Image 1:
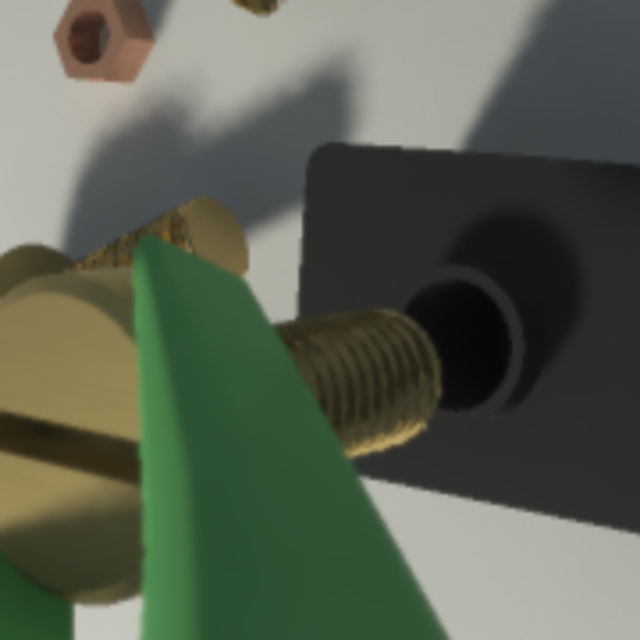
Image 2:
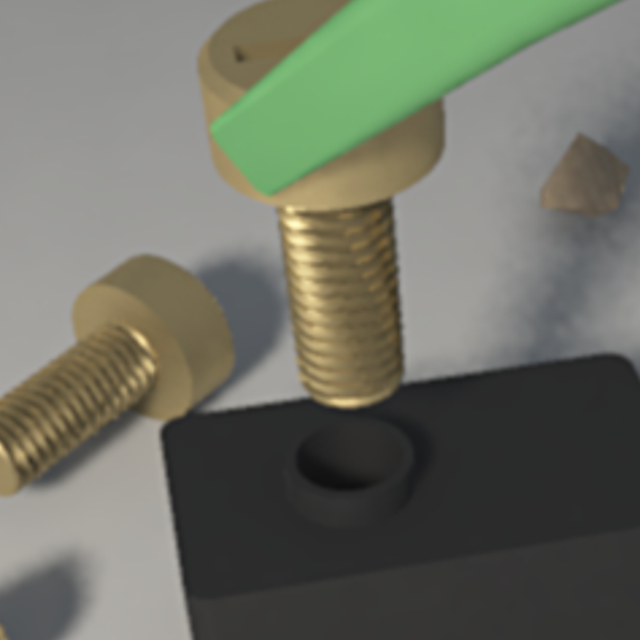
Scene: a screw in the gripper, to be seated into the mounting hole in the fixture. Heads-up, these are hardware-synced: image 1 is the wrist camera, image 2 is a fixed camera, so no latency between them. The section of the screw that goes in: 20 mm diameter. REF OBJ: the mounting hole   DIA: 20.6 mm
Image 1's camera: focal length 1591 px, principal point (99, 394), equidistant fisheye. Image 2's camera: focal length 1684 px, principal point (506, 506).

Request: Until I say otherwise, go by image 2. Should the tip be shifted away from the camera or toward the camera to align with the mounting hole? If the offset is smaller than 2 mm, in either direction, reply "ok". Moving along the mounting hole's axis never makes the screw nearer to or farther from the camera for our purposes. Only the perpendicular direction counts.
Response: away
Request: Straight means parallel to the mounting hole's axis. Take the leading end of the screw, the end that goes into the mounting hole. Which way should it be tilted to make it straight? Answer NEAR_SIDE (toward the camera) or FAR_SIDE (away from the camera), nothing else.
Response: NEAR_SIDE
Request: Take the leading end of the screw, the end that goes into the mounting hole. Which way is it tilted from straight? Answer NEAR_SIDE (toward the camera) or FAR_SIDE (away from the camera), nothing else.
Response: FAR_SIDE
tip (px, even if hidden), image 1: (386, 375)
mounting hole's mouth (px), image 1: (452, 345)
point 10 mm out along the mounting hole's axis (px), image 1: (420, 348)
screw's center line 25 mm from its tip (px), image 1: (281, 397)
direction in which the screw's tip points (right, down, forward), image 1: [0.69, -0.12, 0.71]
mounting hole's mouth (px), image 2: (348, 456)
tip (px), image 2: (352, 373)
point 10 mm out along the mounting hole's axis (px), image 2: (345, 415)
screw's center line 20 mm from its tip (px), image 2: (343, 285)
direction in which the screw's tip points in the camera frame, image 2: [0.01, 0.71, 0.70]
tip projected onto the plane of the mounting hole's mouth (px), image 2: (359, 465)
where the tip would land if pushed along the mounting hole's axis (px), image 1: (459, 365)
